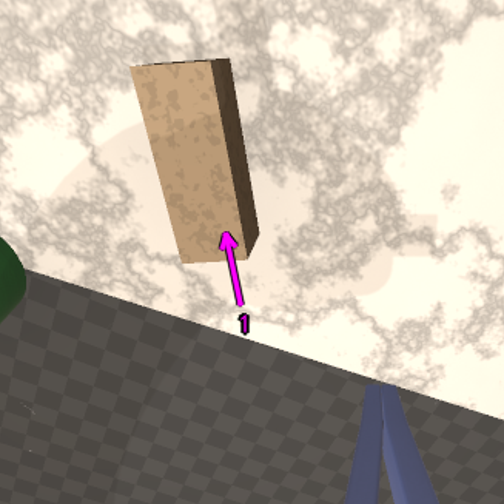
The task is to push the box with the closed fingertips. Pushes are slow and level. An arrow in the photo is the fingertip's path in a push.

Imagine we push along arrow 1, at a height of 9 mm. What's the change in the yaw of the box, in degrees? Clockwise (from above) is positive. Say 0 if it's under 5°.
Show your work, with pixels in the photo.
The push goes from (240, 303) to (226, 234).
In the photo, it goes mostly up.
The center of mass is at (205, 163). Projected to the push's height, it's at (209, 160).
The push's line passes through the center of mass.
Pushing up, through the center of mass, slides it with almost no turn.
Answer: 0
